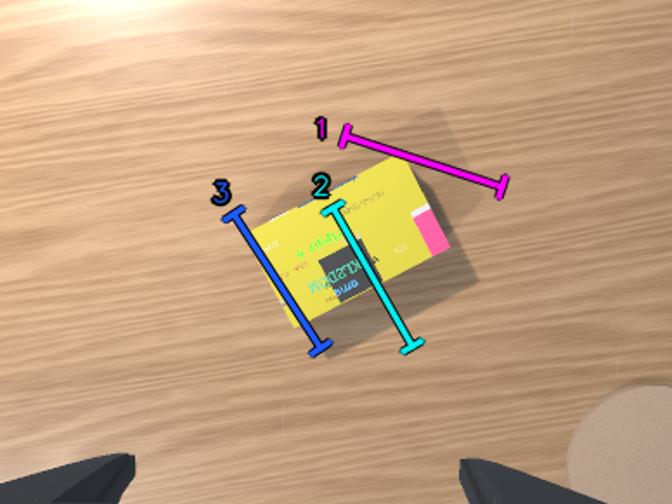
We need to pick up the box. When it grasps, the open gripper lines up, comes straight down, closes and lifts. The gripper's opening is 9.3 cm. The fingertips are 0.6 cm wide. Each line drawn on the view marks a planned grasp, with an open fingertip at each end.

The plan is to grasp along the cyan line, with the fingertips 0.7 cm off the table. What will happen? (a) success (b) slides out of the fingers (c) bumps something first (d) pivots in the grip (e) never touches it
c
